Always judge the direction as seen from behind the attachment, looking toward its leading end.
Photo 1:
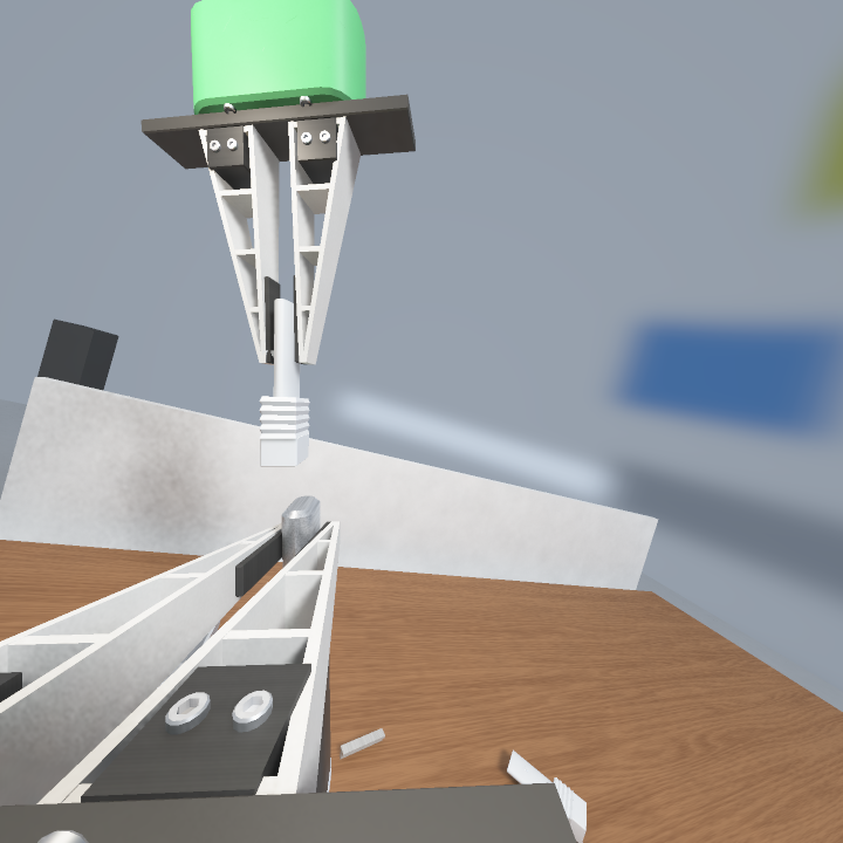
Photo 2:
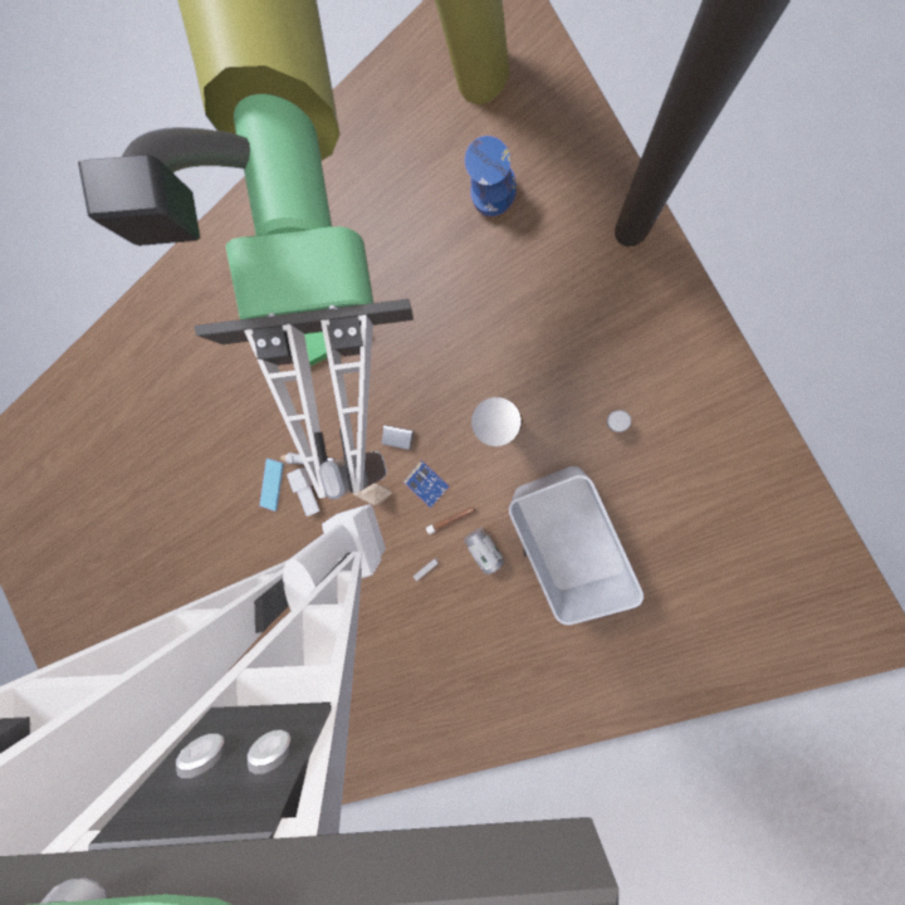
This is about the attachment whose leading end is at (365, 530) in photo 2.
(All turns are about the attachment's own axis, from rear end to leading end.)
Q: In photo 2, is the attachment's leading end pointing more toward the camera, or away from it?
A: Away
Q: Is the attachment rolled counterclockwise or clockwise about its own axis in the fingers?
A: Counterclockwise
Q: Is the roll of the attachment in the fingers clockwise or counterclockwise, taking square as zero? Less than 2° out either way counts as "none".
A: Counterclockwise
